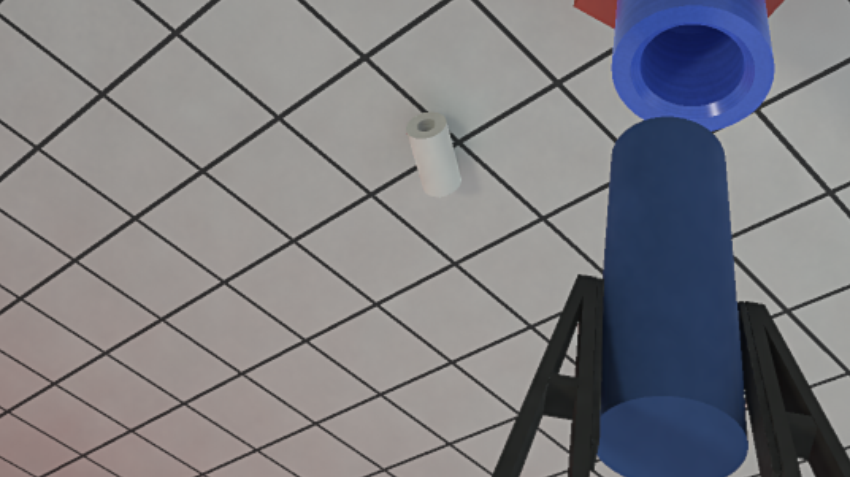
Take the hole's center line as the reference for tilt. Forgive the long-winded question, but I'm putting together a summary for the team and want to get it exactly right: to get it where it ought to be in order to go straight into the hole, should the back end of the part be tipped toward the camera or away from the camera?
Away
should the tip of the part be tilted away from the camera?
no
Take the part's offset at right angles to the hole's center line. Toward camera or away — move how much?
2.1 mm toward the camera.
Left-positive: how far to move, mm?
-4.9 mm
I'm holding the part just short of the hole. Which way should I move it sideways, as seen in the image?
Right.
